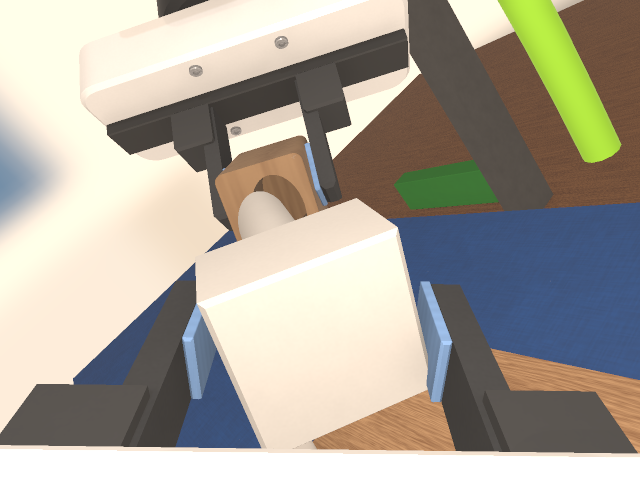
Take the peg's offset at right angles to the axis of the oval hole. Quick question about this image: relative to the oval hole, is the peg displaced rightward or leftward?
It's displaced leftward.

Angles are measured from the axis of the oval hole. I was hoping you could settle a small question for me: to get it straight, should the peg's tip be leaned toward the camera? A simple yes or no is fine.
Yes

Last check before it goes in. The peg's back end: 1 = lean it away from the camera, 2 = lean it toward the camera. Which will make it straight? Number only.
1

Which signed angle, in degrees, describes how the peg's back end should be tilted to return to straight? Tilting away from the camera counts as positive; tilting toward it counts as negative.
+7°

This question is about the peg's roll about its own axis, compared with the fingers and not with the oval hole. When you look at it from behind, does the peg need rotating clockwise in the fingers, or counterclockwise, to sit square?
clockwise

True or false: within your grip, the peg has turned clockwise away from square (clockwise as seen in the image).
False

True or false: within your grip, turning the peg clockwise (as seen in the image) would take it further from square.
False

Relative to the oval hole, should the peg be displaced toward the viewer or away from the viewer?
Toward the viewer

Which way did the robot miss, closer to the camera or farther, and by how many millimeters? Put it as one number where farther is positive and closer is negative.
+4.6 mm

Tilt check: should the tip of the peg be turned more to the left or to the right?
right
